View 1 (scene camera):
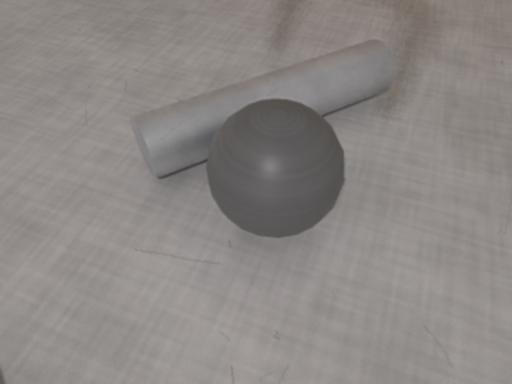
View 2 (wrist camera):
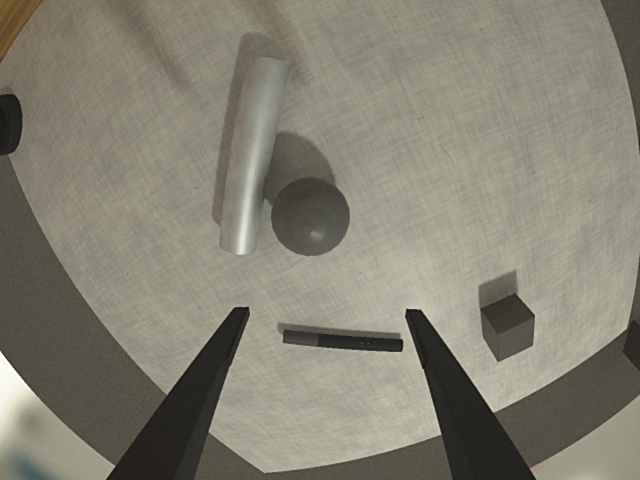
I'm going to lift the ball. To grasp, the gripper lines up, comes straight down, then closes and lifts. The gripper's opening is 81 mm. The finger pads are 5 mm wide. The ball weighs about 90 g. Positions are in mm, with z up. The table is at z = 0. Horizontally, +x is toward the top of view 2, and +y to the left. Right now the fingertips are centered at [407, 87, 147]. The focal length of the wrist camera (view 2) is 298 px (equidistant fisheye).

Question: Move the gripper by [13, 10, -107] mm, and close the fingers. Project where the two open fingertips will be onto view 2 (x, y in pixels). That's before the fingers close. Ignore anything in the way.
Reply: [267, 221] and [365, 221]

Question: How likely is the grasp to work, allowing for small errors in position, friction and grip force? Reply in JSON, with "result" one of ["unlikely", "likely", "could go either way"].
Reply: {"result": "likely"}

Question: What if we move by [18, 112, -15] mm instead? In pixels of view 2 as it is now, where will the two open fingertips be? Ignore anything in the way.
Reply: [97, 259] and [200, 264]

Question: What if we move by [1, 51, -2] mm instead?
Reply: [167, 301] and [307, 309]

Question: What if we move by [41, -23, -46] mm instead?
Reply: [299, 208] and [431, 211]

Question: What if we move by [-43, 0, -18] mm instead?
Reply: [264, 346] and [389, 348]

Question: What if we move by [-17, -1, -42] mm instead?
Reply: [268, 295] and [390, 296]

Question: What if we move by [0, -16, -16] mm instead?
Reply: [283, 295] and [425, 295]

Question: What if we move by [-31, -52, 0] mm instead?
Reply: [347, 356] and [476, 348]

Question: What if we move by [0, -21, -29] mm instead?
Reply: [295, 283] and [427, 283]
